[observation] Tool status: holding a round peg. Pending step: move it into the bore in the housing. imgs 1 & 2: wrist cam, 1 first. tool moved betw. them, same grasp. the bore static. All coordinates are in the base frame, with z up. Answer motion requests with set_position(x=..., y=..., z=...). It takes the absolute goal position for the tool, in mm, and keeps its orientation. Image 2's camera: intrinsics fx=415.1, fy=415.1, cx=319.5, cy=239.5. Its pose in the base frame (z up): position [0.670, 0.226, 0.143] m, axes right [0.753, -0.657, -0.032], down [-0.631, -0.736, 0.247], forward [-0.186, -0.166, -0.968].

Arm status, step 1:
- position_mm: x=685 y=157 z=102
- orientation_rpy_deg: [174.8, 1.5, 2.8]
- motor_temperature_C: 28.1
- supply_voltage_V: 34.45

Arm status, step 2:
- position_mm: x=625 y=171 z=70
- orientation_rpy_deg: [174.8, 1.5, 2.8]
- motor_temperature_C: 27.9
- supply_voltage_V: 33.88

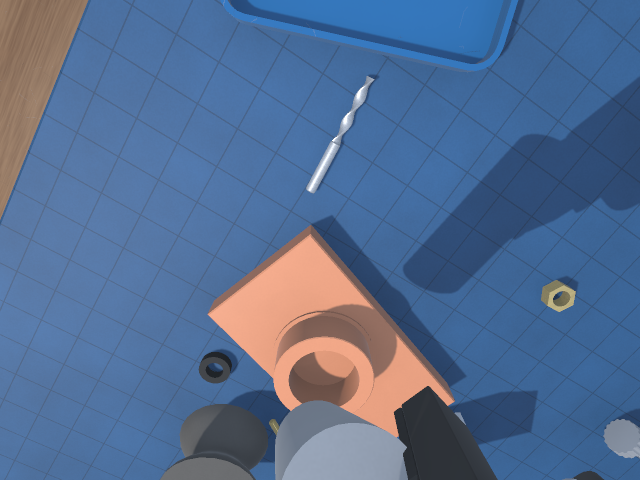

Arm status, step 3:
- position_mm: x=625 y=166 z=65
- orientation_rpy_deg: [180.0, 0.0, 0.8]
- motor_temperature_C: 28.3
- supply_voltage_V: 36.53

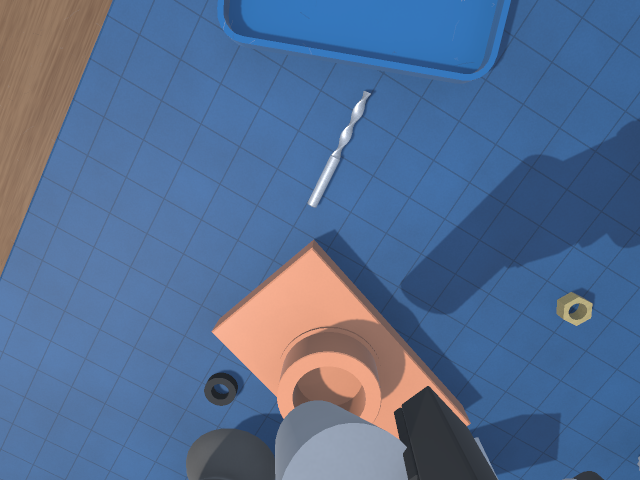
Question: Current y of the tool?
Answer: 166 mm
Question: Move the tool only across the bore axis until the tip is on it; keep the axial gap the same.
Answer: set_position(x=620, y=155, z=65)
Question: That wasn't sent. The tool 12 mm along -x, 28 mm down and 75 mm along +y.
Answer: set_position(x=613, y=241, z=37)
